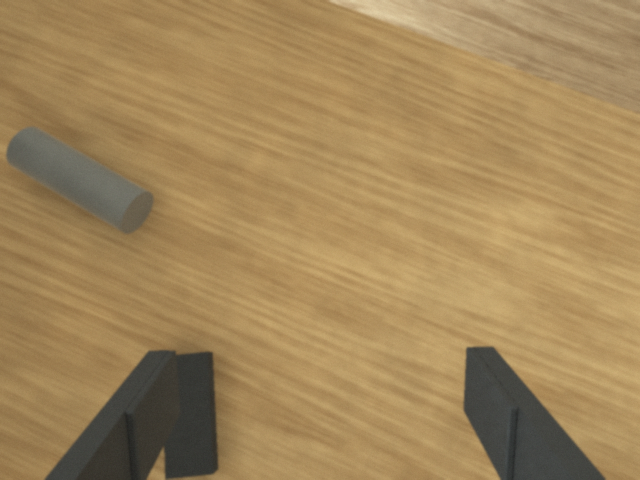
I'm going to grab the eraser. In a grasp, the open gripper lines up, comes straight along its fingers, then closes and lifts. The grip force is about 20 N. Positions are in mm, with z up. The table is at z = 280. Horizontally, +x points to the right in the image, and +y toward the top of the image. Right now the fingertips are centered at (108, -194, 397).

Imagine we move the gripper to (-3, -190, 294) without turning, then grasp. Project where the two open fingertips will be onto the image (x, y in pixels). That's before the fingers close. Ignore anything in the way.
(20, 366) and (196, 364)

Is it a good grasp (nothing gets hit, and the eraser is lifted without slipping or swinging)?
No.

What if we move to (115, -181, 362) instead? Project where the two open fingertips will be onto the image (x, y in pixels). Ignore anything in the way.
(225, 344) and (457, 341)

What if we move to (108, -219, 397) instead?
(173, 466) and (469, 463)

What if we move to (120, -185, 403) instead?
(213, 353) and (506, 350)

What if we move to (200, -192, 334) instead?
(426, 372) and (634, 369)
